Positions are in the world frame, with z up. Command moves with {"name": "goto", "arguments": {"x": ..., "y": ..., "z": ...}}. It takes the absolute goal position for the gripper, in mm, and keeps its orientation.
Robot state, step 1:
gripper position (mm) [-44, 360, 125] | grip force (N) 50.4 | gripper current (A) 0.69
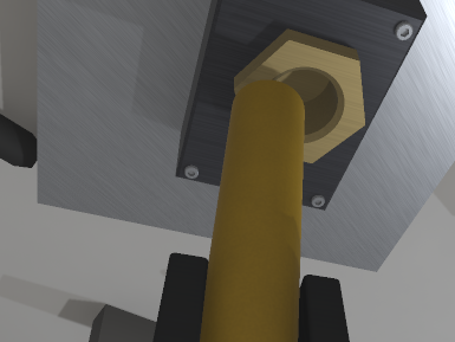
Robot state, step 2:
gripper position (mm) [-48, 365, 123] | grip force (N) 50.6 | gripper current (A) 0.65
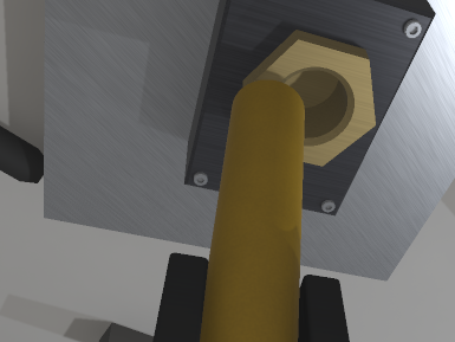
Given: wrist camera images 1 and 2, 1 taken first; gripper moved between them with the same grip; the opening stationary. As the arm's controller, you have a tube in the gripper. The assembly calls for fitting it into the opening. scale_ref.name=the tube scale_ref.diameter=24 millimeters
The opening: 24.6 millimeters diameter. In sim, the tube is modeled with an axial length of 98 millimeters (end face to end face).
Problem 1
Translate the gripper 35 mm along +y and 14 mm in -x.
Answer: {"name": "goto", "arguments": {"x": -62, "y": 400, "z": 123}}
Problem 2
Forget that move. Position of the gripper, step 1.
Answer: [-44, 360, 125]
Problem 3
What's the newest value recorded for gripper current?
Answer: 0.65 A
